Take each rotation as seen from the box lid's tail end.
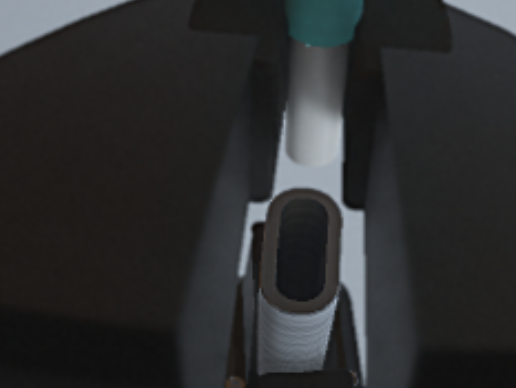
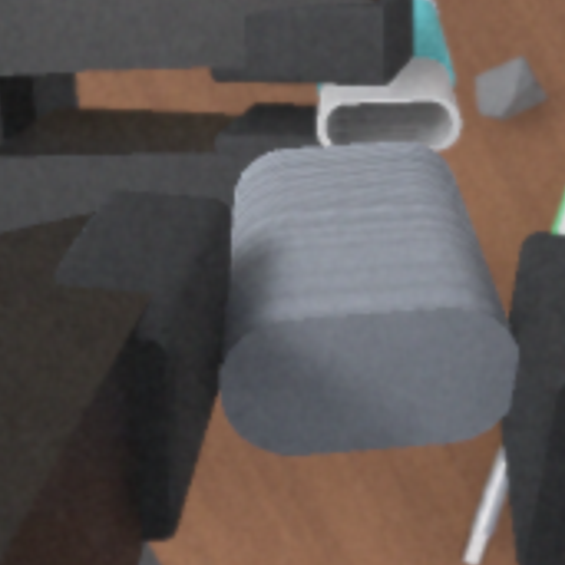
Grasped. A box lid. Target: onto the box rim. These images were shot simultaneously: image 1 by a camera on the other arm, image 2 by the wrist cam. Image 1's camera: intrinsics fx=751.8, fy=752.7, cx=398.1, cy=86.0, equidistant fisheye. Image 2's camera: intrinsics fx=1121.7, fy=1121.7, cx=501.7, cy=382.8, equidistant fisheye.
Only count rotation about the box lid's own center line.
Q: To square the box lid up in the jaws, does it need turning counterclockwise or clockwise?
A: Clockwise

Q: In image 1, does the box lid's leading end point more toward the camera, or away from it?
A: Toward

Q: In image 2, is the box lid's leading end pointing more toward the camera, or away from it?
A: Away
